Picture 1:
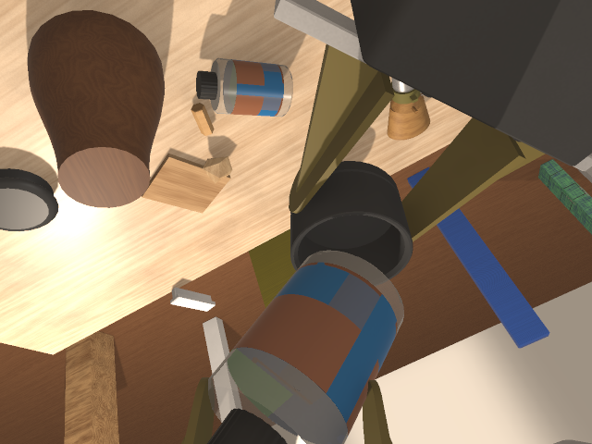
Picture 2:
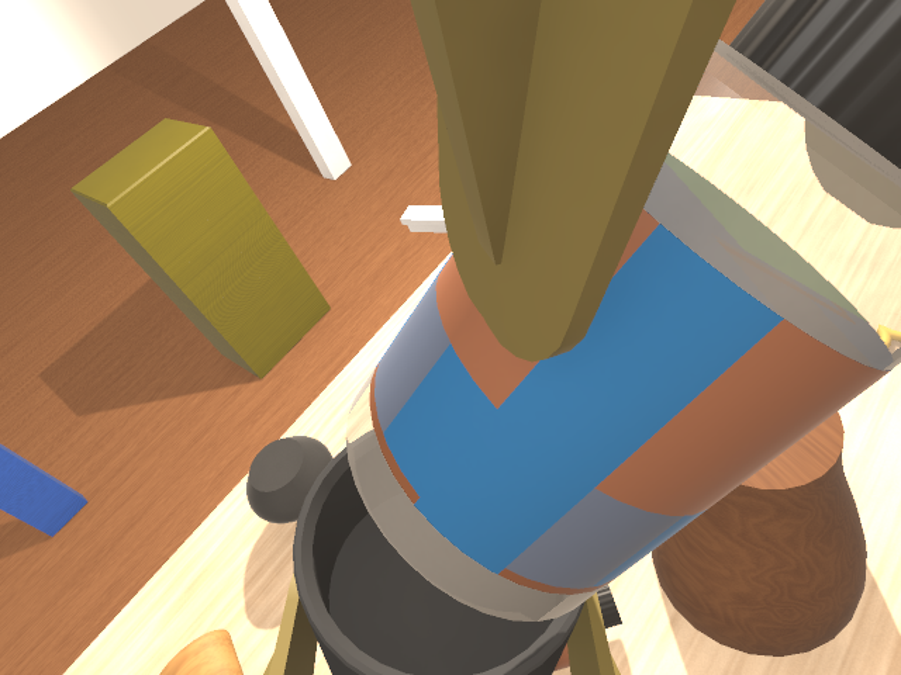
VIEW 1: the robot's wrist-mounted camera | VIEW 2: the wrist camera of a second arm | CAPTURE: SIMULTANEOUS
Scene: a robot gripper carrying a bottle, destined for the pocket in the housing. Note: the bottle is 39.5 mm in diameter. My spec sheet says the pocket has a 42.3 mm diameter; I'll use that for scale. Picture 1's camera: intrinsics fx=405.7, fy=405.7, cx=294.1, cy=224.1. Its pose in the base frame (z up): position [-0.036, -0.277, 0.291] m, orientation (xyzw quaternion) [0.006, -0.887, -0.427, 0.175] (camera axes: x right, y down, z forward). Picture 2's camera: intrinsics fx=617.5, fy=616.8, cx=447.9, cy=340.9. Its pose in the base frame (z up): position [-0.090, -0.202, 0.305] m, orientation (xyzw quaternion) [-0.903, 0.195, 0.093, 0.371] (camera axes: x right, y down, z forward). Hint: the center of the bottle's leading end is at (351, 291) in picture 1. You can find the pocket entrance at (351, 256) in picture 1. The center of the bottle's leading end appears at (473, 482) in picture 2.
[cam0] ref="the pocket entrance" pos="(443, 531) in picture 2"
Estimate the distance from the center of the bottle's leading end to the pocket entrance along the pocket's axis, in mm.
20 mm

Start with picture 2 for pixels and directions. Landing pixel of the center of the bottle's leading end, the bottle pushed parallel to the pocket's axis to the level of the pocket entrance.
(468, 547)

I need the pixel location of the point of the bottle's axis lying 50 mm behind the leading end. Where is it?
(758, 177)

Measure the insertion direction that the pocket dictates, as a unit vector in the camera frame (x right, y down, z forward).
[-0.01, 0.68, 0.73]

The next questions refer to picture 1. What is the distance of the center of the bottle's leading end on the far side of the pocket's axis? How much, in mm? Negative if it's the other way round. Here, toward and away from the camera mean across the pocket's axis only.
-4

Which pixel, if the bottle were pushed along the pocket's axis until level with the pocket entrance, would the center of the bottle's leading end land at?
(346, 249)

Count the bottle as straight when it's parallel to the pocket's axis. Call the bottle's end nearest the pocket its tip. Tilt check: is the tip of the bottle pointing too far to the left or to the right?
right

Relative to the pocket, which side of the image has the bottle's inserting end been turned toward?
Right

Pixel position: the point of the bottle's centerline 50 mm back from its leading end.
(273, 413)

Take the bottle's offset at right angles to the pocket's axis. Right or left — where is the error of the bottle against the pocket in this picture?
Left

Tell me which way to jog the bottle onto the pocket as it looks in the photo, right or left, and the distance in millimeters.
Right, 2 millimeters

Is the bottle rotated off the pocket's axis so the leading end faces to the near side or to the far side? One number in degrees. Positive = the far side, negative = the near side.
11.2

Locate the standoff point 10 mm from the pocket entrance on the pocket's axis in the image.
(354, 276)

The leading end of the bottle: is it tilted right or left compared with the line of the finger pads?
right

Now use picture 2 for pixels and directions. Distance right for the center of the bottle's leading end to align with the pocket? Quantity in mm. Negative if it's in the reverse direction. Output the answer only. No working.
-4

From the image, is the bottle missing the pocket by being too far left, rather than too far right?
No
